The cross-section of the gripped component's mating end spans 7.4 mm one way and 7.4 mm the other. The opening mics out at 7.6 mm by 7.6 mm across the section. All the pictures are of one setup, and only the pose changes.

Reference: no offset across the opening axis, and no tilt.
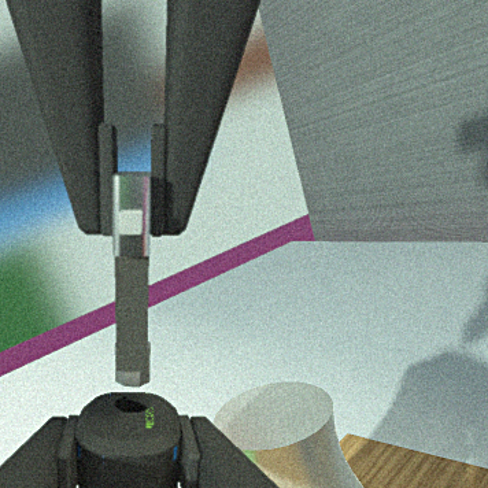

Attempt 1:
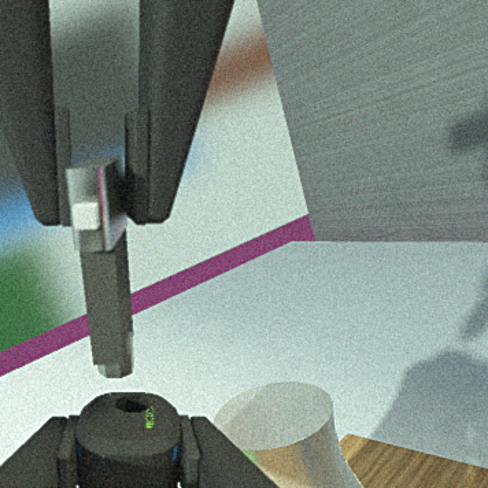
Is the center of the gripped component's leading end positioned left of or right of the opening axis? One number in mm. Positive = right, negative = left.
-3.4

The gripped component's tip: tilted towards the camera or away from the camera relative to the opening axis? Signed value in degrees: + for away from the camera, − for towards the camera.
4

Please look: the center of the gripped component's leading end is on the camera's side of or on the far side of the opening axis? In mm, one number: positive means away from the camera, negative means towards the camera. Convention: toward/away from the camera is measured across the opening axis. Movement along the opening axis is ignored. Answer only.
-0.2
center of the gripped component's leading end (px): (116, 370)
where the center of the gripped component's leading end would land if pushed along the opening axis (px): (117, 404)

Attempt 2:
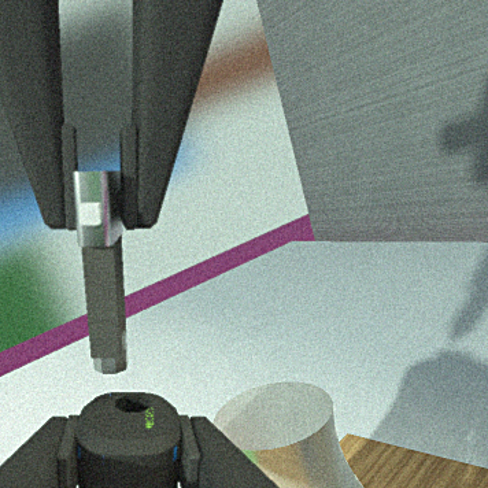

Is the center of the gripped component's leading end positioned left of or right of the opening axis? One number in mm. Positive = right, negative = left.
-4.7

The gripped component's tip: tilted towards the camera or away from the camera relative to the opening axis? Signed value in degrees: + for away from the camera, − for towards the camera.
-2

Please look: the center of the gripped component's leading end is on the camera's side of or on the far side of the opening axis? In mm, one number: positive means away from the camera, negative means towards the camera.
5.6
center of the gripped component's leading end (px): (111, 367)
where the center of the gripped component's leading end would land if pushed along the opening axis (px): (111, 391)

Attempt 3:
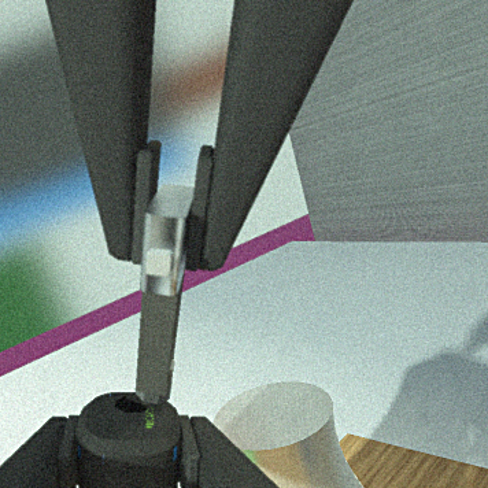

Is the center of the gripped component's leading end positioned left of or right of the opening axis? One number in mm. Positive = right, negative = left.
4.5

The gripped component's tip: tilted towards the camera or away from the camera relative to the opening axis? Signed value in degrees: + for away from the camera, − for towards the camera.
9

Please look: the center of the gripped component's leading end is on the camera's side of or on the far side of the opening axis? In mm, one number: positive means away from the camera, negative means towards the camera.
-0.2
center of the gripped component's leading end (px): (153, 393)
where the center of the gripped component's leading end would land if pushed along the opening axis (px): (153, 404)
